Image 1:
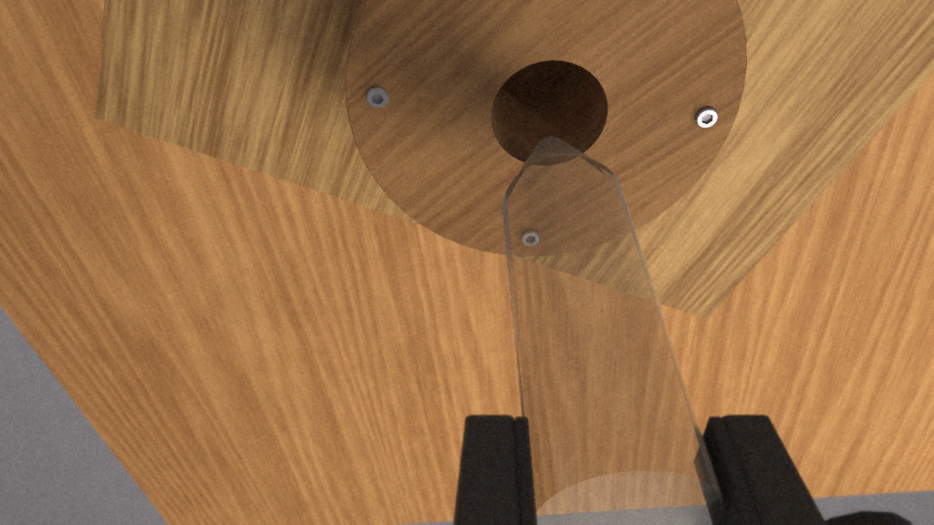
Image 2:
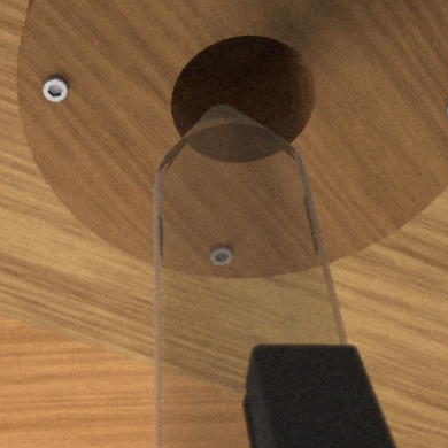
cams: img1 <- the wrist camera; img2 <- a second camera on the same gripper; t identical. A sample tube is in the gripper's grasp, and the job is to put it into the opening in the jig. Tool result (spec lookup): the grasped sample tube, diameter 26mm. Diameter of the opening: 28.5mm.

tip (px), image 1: (550, 148)
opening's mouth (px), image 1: (549, 115)
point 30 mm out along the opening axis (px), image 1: (563, 184)
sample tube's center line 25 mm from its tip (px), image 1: (563, 211)
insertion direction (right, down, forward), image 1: [-0.01, -0.65, 0.76]
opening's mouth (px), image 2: (242, 102)
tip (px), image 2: (221, 119)
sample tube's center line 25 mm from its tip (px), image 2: (230, 194)
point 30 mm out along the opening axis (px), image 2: (261, 188)
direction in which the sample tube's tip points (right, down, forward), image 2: [0.06, -0.64, 0.77]
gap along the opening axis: 6.9 mm
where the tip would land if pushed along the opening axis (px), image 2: (218, 101)
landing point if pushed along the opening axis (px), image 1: (547, 133)

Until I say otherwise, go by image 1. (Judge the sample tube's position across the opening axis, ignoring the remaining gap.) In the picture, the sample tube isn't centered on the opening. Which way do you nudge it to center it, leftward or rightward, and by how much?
Rightward, 1.3 mm

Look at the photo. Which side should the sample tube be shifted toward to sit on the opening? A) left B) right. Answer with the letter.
B

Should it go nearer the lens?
Yes

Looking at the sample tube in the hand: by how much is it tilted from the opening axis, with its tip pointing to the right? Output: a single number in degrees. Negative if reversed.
0

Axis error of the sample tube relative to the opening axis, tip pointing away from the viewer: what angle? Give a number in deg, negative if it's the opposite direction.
-1

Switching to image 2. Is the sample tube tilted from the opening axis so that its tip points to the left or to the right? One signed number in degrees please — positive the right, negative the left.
1

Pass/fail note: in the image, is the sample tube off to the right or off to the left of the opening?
Off to the left

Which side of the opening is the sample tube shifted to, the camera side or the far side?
The camera side, 1.4 mm.

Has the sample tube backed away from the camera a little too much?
No
